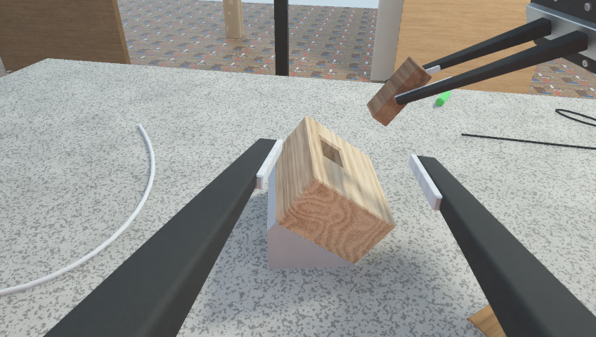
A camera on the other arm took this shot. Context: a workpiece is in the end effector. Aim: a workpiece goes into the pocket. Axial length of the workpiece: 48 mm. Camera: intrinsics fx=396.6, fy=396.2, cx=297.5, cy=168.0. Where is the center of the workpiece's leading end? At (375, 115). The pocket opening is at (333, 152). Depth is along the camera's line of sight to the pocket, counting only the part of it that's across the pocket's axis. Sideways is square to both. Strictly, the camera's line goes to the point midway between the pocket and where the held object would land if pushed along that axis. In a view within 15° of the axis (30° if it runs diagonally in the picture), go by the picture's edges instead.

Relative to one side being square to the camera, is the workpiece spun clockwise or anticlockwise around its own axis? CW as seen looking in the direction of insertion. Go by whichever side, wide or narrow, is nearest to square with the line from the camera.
Anticlockwise
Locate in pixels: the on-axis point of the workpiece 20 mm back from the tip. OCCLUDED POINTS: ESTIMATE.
(393, 95)
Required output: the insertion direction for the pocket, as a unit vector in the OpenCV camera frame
[-0.60, 0.69, 0.40]
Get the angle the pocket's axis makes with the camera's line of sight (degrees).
71
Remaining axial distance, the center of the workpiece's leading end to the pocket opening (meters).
0.045 m
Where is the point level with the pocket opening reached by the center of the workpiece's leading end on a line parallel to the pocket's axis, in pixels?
(338, 156)
